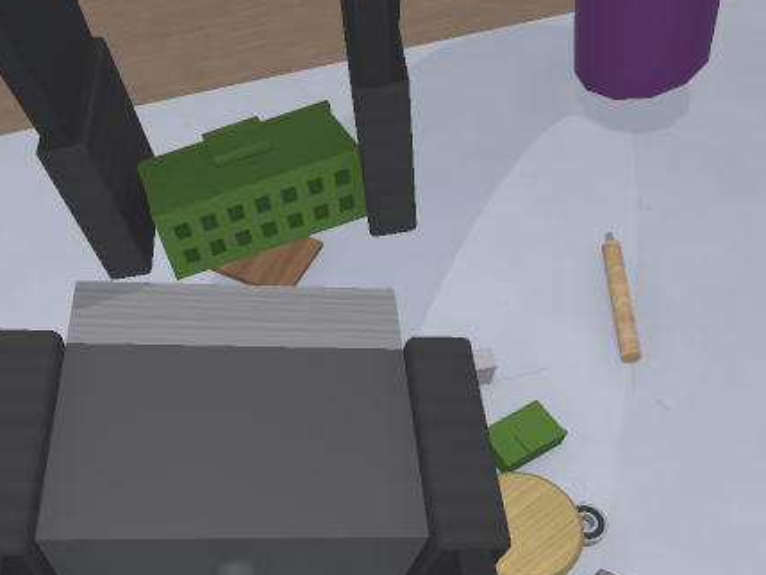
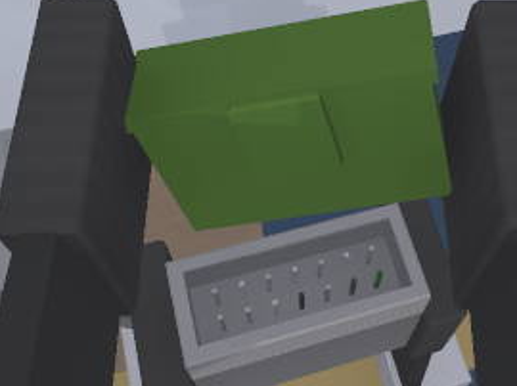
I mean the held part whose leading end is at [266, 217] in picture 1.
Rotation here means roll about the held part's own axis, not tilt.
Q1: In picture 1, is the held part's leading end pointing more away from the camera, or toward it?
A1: toward

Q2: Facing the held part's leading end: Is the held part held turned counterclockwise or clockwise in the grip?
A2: counterclockwise

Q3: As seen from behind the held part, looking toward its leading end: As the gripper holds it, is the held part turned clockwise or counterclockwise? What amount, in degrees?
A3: clockwise, 1.9°
